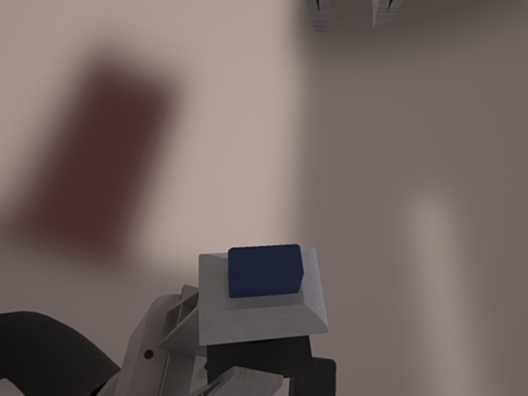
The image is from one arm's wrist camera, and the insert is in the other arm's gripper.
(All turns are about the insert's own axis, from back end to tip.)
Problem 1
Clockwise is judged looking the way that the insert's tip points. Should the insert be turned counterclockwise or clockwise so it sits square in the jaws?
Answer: counterclockwise
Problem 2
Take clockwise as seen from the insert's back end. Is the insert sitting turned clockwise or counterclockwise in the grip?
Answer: clockwise
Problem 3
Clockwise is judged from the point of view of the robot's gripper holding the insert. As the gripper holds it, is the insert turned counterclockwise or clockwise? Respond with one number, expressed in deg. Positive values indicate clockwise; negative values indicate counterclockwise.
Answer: +11
